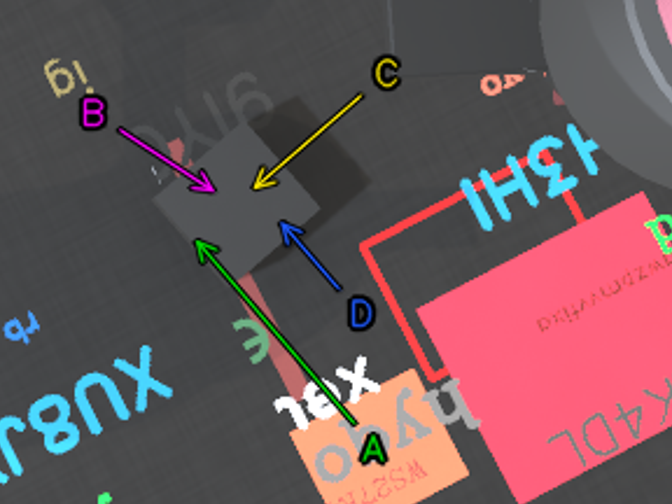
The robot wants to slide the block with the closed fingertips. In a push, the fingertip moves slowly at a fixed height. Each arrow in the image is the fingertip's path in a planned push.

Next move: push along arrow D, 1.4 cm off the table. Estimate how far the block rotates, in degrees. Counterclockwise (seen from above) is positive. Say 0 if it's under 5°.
11
